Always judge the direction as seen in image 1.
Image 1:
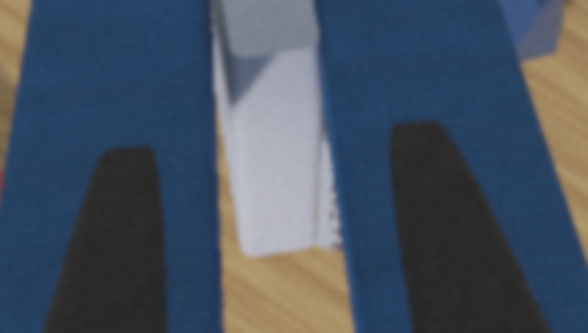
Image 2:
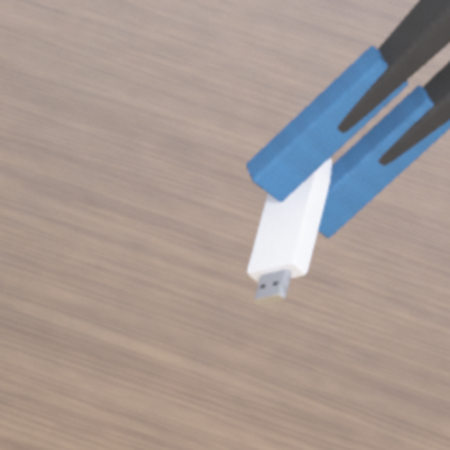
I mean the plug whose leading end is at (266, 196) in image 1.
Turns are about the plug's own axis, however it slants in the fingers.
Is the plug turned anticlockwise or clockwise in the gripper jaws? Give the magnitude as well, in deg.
anticlockwise, 4°

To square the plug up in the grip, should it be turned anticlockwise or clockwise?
clockwise
